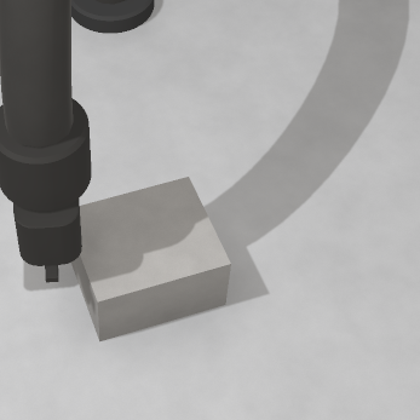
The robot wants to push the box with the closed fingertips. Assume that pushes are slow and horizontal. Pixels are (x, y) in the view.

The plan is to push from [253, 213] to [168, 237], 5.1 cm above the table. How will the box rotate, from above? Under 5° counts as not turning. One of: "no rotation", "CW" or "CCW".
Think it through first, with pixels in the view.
In the view, it goes mostly left.
The center of mass is at [145, 257]. Projected to the push's height, it's at [145, 242].
The push's line passes through the center of mass.
Pushing left, through the center of mass, slides it with almost no turn.
Answer: no rotation
